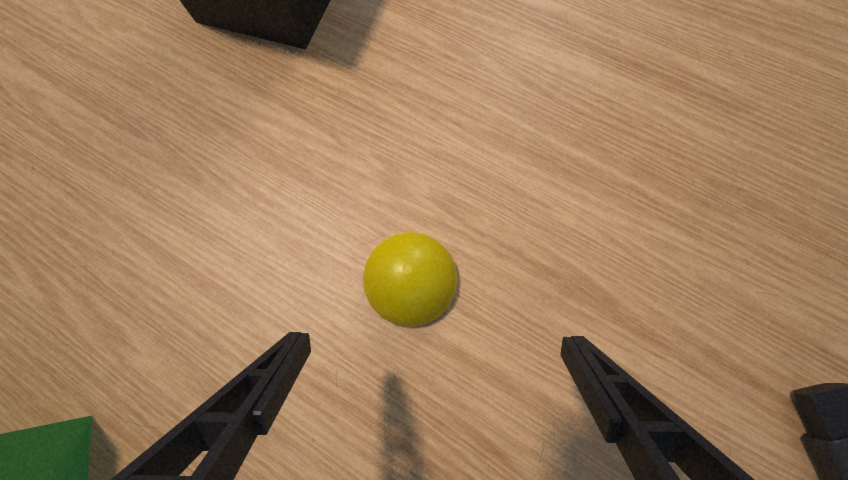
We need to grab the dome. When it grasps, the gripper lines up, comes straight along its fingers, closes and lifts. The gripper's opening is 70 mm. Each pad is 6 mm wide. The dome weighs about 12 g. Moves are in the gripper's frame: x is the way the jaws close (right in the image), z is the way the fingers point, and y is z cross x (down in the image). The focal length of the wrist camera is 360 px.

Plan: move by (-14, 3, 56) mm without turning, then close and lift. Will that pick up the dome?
Yes.
